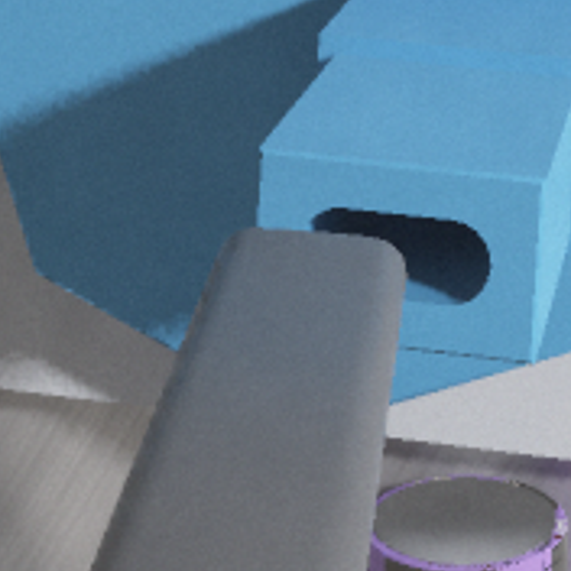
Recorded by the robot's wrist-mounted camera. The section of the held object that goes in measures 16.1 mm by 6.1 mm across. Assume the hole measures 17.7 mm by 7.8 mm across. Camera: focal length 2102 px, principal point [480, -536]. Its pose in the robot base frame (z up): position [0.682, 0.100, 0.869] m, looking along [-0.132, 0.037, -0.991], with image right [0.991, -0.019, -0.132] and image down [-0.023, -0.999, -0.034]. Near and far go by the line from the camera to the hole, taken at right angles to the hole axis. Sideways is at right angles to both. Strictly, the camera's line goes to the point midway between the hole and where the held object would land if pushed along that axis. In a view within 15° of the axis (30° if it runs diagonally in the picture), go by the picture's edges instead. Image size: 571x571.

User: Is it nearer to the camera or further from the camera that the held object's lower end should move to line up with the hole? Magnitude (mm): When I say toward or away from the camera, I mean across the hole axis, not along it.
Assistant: further, 1.0 mm
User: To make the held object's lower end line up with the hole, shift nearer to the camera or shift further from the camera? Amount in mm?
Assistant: further, 1.0 mm
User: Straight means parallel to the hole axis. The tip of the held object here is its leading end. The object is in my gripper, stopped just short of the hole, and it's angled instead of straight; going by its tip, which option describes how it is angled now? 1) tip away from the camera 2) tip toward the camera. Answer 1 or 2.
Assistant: 1
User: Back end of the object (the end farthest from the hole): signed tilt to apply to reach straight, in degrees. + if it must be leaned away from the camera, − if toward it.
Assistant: 4°
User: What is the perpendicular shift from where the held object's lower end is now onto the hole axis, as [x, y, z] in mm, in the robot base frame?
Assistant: [4.8, -4.0, 0.0]
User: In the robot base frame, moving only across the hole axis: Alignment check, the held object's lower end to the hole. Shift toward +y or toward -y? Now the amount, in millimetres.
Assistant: -y, 4.0 mm
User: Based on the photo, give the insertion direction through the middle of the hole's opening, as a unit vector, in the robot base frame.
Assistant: [0.00, 0.00, -1.00]
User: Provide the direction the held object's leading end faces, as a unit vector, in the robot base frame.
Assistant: [-0.12, 0.00, -0.99]
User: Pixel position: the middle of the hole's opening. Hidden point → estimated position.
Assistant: [394, 256]
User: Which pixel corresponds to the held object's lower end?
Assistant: [315, 253]
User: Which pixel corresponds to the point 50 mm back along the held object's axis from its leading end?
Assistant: [243, 523]
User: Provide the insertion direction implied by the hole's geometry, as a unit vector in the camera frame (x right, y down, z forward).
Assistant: [0.13, 0.03, 0.99]
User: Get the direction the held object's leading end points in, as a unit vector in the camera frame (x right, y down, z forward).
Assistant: [0.01, 0.04, 1.00]
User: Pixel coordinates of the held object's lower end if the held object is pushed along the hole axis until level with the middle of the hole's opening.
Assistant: [342, 211]
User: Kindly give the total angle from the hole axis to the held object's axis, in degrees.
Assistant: 7°
